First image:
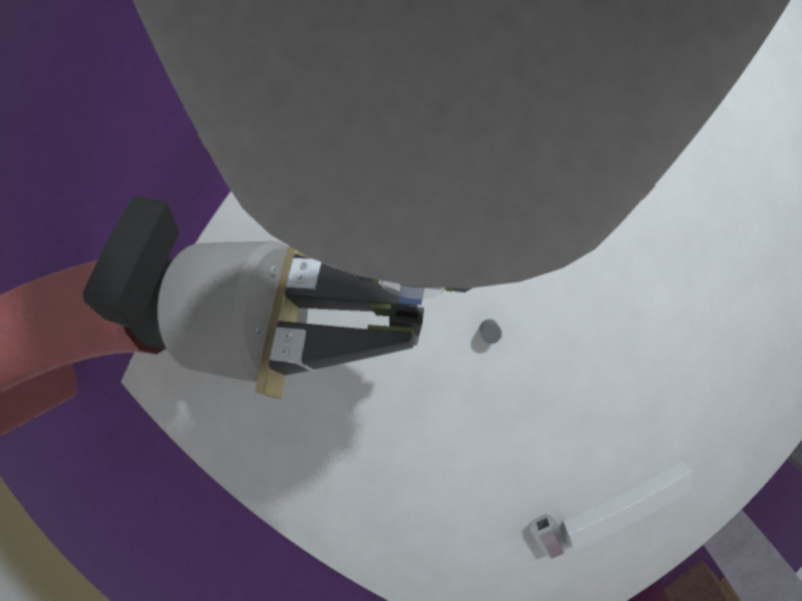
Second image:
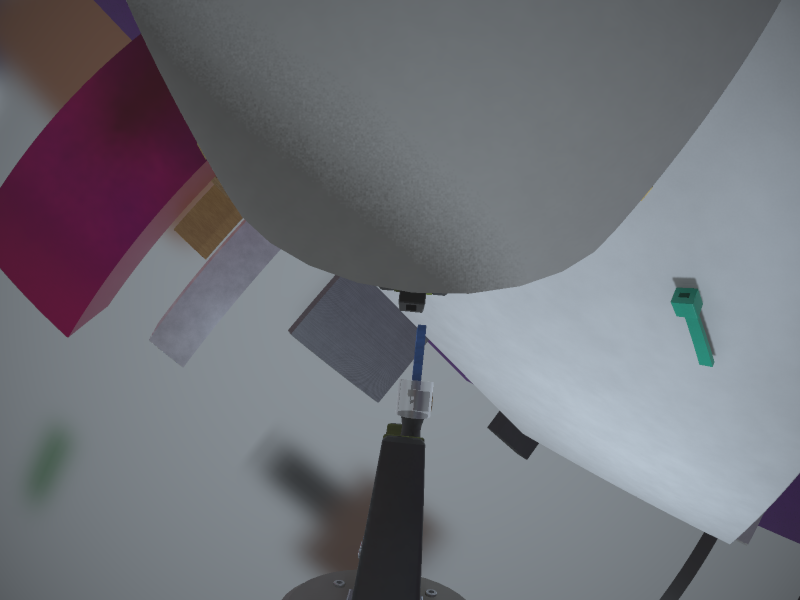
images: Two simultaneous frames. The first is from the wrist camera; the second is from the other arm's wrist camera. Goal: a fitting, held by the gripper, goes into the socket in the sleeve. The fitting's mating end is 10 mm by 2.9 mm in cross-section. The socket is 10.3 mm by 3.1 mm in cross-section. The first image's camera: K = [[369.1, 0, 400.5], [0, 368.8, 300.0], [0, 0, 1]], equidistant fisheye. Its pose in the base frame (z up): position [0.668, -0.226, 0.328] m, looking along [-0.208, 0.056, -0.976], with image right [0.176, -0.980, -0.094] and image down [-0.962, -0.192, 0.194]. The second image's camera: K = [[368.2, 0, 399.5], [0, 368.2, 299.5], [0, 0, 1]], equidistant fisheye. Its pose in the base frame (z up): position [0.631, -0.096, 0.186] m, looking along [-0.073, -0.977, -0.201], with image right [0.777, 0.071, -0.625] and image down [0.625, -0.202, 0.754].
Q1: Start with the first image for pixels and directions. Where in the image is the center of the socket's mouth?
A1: [406, 313]

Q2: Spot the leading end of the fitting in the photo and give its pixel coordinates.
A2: [410, 301]

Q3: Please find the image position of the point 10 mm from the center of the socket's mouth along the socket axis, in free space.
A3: [407, 306]

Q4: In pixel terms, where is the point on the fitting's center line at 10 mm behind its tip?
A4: [411, 293]

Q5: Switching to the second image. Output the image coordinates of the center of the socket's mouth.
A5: [411, 307]

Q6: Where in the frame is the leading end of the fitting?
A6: [421, 326]

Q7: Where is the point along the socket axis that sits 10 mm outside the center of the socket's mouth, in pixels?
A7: [408, 336]

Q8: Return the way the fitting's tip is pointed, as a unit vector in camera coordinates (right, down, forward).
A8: [0.10, -0.97, 0.21]

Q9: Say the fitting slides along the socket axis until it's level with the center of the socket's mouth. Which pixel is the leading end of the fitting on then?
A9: [423, 309]

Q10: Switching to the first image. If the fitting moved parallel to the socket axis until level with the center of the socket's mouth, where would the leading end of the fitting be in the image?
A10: [410, 305]

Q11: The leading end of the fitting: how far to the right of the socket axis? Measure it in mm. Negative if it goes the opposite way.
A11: +1

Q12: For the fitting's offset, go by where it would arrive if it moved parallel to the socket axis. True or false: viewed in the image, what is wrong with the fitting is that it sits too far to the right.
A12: True

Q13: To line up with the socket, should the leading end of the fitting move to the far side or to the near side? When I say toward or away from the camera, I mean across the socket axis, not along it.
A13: near side

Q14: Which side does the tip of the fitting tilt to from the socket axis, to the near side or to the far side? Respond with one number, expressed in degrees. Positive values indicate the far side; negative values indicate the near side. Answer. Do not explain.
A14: 0.0

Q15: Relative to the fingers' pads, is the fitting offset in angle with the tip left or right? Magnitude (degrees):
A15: 0.0°

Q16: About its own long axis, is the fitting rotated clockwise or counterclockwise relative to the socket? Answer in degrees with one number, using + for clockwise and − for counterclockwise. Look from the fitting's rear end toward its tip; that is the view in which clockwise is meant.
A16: 0.0

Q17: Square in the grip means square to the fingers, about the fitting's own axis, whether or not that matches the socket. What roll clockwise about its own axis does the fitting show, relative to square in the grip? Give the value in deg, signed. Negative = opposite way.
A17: 0.0
